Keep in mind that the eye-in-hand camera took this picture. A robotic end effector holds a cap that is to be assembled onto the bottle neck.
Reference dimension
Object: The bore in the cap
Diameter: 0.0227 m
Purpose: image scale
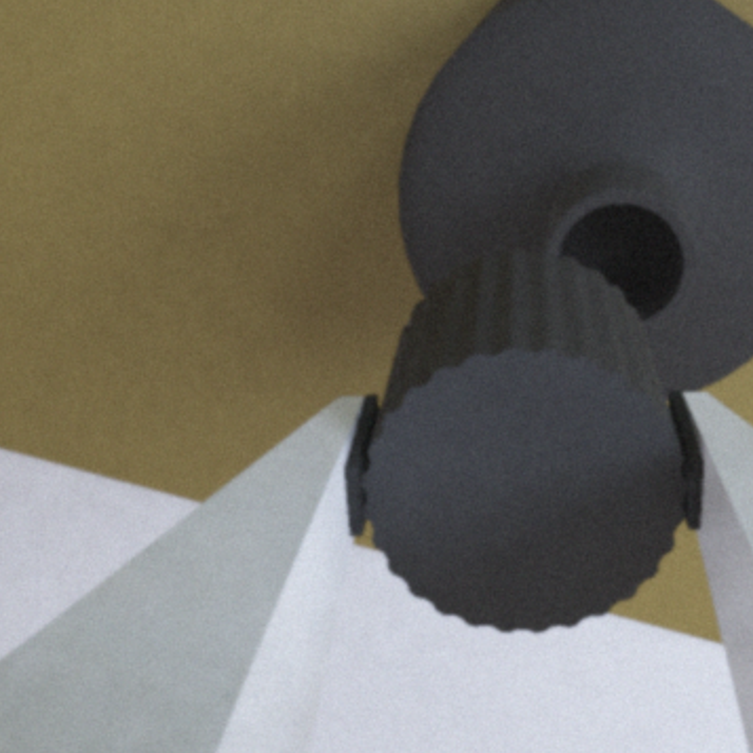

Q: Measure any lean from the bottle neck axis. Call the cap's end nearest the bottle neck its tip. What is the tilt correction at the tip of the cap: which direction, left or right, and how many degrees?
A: Right, 3°

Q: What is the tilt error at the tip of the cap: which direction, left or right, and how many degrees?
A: Left, 3°

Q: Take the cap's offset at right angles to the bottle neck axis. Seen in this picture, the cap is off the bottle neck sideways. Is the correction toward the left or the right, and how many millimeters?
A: Toward the right, 11.3 mm

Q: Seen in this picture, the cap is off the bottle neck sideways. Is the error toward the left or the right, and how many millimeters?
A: Toward the left, 11.3 mm

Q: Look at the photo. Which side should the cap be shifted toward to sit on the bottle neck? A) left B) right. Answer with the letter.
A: B
